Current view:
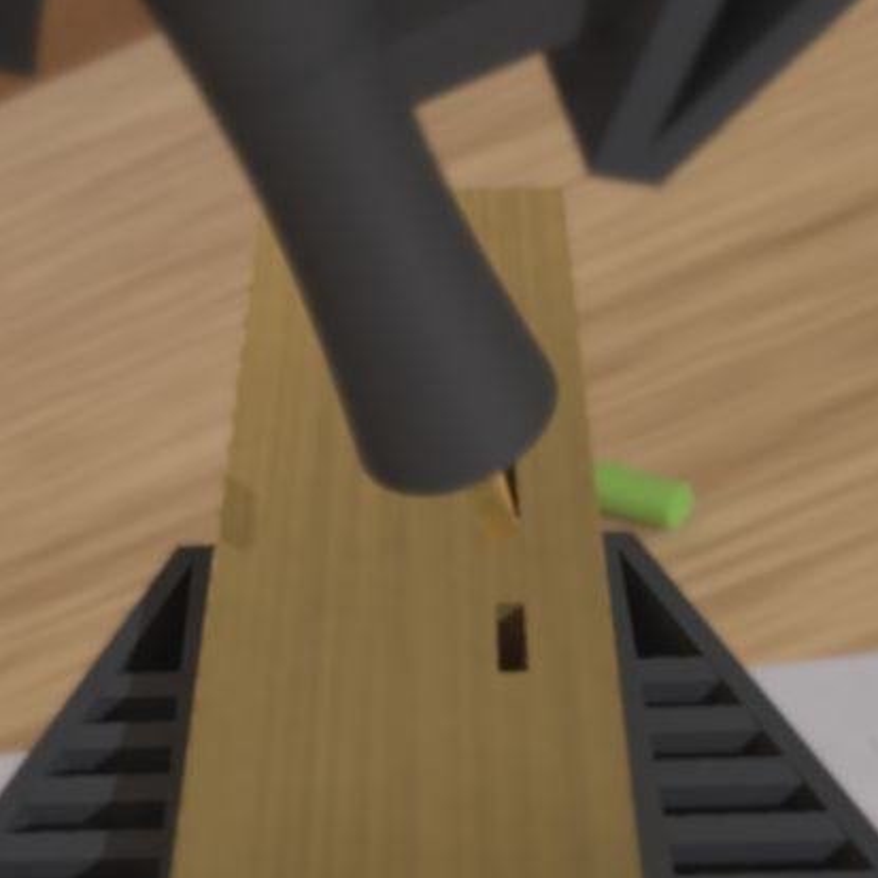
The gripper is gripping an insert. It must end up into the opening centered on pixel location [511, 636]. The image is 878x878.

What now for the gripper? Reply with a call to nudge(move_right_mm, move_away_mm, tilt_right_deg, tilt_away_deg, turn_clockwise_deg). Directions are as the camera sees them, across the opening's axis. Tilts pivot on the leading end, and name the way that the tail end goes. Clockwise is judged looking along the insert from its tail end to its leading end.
nudge(1.0, 5.8, 20, 2, 8)

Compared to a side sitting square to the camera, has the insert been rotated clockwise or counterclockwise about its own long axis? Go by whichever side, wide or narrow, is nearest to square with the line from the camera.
clockwise

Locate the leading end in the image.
[497, 505]

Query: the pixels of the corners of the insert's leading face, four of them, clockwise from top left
[475, 478], [501, 467], [520, 535], [493, 545]

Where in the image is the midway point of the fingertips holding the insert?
[312, 66]

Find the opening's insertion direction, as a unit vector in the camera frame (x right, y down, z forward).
[0.04, 0.69, 0.73]

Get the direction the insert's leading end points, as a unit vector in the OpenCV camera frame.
[0.38, 0.64, 0.67]

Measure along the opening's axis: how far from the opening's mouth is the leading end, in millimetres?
14.9 mm

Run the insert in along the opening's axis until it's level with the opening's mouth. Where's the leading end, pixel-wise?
[490, 714]

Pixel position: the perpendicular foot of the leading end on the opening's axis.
[520, 427]

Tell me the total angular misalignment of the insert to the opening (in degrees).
20°
